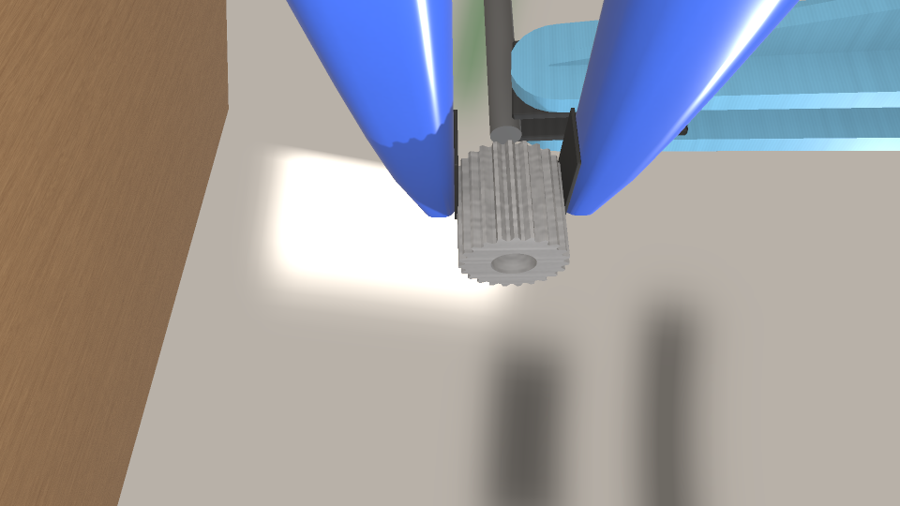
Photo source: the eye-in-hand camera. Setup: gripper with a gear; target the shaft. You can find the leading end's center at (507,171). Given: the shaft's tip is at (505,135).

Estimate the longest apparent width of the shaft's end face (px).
32 px
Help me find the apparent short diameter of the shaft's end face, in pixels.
19 px
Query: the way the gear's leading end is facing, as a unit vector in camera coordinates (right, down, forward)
[-0.02, -0.89, 0.45]
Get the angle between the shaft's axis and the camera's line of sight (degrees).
53 deg
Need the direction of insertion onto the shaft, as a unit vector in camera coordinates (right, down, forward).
[-0.01, -0.89, 0.45]
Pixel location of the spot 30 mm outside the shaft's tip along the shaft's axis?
(513,259)
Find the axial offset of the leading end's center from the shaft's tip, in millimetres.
9.2 mm
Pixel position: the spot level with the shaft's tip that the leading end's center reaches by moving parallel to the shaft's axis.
(505,136)
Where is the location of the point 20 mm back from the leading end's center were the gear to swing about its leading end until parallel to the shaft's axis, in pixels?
(513,255)
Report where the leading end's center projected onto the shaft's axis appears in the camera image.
(507,170)
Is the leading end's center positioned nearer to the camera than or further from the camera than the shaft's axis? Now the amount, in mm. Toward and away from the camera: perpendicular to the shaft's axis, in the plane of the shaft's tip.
Further, 0.2 mm
